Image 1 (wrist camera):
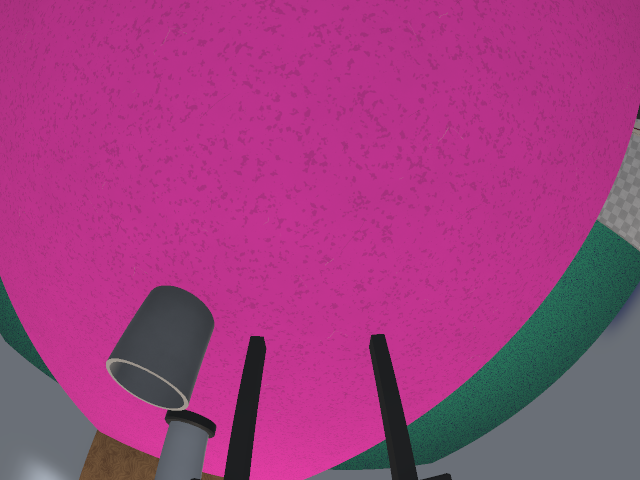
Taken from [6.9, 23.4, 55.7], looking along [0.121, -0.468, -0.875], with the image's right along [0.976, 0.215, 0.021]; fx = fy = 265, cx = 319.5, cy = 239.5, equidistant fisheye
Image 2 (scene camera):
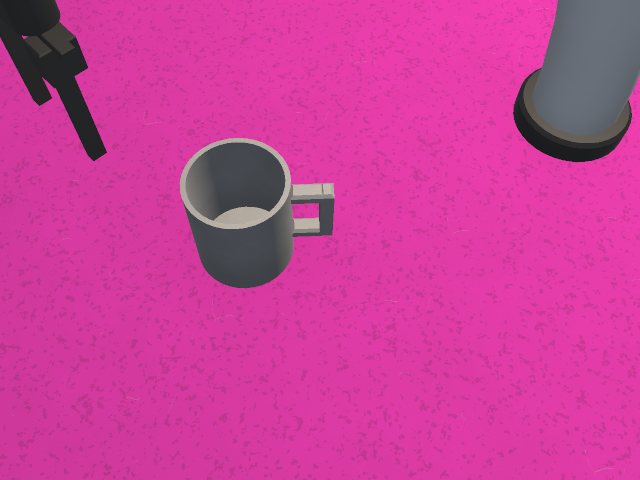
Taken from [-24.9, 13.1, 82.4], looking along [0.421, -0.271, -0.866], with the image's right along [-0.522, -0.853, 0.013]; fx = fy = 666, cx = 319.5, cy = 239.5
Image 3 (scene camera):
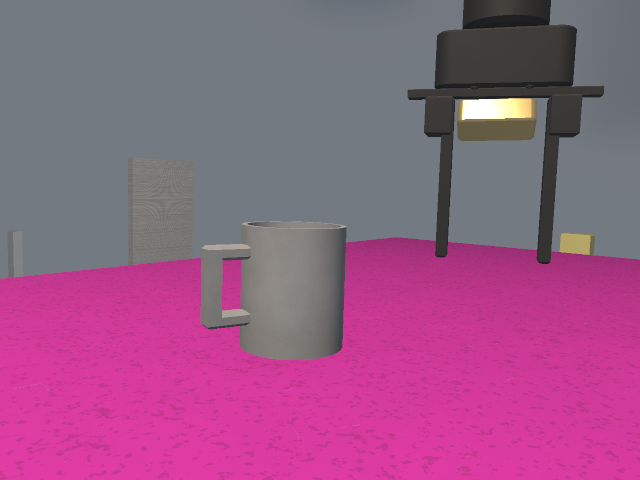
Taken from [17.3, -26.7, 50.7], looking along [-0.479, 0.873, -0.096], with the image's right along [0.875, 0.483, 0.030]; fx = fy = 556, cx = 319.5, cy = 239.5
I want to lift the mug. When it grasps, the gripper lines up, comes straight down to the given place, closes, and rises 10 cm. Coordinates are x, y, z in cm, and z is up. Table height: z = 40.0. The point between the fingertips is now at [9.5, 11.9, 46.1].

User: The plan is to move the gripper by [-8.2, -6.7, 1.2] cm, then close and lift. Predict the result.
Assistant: It's held firmly, and lifts cleanly.

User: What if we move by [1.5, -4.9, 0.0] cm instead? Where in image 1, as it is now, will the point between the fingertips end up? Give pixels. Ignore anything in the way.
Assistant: [324, 385]

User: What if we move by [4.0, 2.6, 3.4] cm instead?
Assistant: [418, 369]

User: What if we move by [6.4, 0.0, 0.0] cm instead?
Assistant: [417, 348]

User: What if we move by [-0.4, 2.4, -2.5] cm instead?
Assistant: [319, 280]
